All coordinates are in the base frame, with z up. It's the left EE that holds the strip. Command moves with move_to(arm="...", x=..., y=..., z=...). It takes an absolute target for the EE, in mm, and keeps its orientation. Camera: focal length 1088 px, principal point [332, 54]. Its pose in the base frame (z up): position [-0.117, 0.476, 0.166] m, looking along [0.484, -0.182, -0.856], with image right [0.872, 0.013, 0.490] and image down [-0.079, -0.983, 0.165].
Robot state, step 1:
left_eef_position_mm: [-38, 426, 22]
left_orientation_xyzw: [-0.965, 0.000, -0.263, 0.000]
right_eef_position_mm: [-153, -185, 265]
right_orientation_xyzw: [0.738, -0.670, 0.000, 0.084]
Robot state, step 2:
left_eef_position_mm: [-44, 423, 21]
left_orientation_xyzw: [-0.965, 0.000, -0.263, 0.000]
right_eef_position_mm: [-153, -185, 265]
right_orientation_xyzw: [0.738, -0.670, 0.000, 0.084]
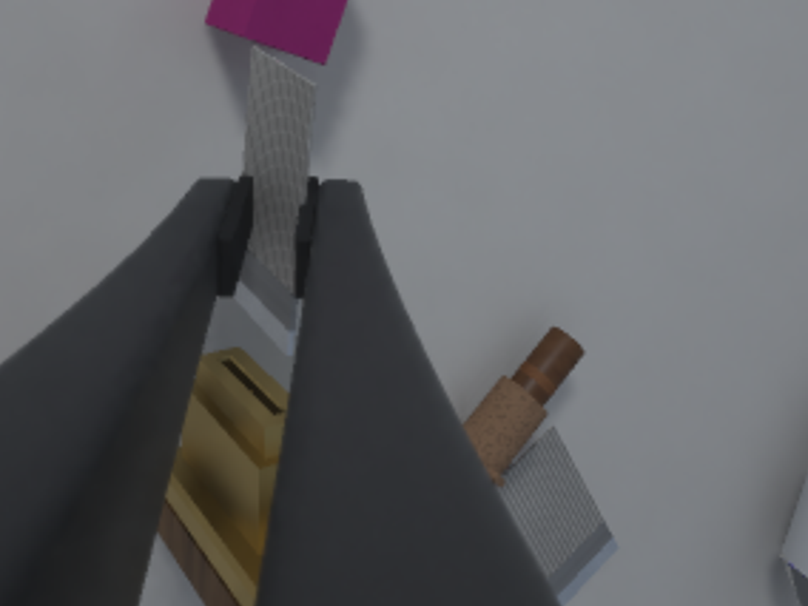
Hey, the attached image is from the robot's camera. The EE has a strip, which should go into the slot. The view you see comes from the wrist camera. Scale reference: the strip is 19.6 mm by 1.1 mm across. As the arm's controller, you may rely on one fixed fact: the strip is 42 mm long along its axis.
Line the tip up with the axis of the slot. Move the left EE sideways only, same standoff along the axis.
move_to(arm="left", x=-44, y=423, z=18)
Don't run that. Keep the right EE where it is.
move_to(arm="right", x=-153, y=-185, z=265)
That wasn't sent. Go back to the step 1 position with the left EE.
move_to(arm="left", x=-38, y=426, z=22)
